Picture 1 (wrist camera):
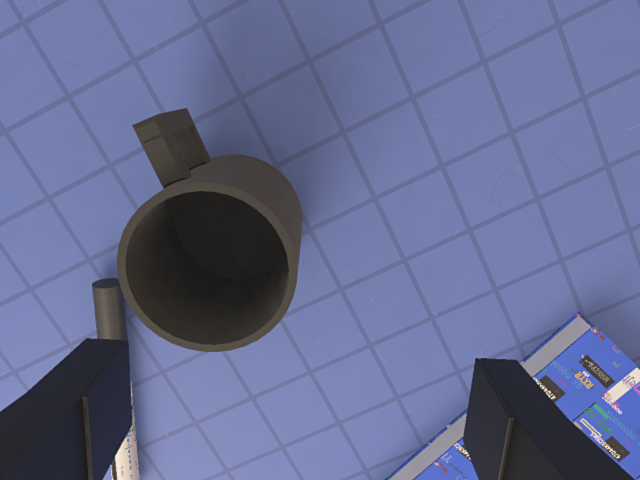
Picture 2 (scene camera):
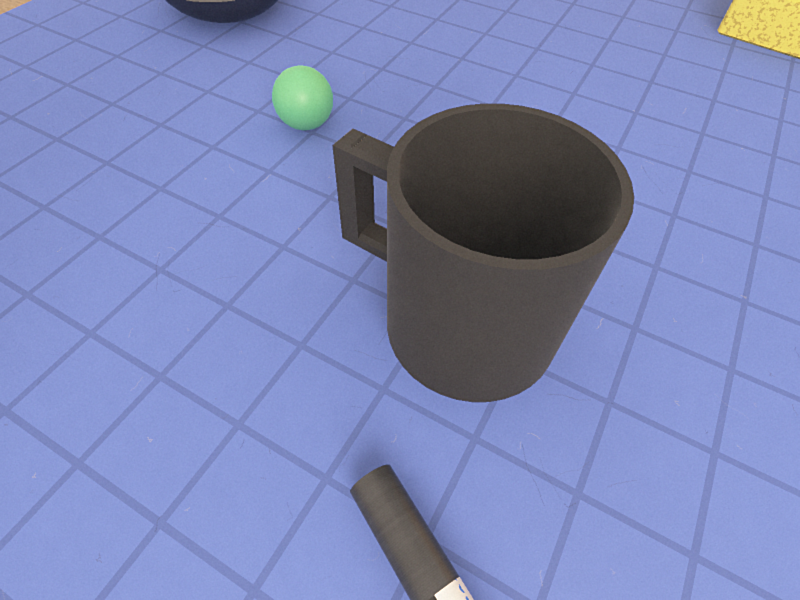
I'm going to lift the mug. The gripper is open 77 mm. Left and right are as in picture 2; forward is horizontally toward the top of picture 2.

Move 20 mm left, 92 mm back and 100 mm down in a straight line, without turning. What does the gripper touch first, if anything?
Nothing
